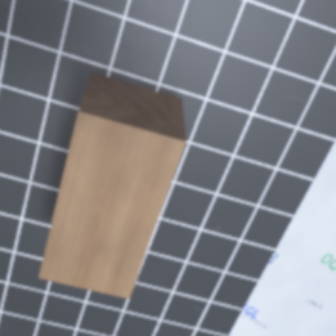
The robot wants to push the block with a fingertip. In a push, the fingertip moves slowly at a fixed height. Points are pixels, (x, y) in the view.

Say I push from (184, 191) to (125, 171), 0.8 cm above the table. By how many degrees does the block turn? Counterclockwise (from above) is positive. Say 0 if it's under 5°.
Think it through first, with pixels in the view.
In the view, it goes mostly left.
The center of mass is at (110, 187). Projected to the push's height, it's at (113, 169).
The push's line passes through the center of mass.
Pushing left, through the center of mass, slides it with almost no turn.
Answer: 0
